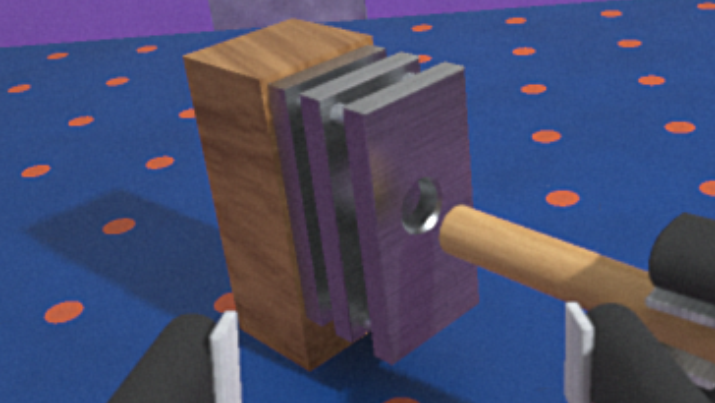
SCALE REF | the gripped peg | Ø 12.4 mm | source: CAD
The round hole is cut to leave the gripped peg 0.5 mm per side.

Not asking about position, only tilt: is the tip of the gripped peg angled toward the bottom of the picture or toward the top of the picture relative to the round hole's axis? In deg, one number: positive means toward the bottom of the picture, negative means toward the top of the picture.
0

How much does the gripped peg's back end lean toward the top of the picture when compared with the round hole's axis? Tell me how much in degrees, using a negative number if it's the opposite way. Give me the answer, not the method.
0

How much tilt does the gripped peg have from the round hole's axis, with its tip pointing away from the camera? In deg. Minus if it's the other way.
0

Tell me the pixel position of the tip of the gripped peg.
(456, 229)

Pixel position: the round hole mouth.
(422, 205)

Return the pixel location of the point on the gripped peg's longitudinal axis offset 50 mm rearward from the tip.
(635, 298)

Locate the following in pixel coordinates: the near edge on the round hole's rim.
(406, 199)

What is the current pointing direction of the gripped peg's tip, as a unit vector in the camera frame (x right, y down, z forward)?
[-0.72, -0.25, 0.65]

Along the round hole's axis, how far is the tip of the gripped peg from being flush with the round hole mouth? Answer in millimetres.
13 mm

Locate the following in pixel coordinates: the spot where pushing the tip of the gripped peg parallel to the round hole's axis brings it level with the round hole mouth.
(417, 214)

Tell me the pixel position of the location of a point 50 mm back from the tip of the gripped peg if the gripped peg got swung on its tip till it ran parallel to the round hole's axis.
(635, 299)

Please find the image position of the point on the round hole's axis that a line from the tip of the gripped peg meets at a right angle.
(461, 220)
